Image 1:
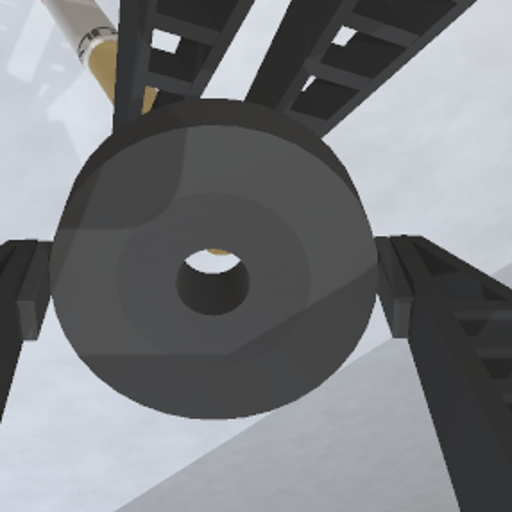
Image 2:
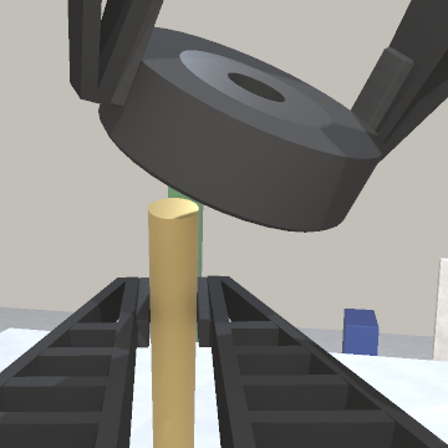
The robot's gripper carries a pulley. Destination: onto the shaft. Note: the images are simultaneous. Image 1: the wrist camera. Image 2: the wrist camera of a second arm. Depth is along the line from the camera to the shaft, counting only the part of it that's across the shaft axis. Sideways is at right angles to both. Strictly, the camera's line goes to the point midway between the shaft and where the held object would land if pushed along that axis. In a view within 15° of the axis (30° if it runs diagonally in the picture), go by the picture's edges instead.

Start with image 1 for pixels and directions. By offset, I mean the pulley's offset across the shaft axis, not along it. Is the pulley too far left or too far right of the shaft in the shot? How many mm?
Left, 2.6 mm
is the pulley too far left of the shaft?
yes
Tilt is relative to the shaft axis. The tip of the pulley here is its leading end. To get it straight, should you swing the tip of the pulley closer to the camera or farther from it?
closer
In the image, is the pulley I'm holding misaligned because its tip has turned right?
Yes
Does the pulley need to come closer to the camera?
No.
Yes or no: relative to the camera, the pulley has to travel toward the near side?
No
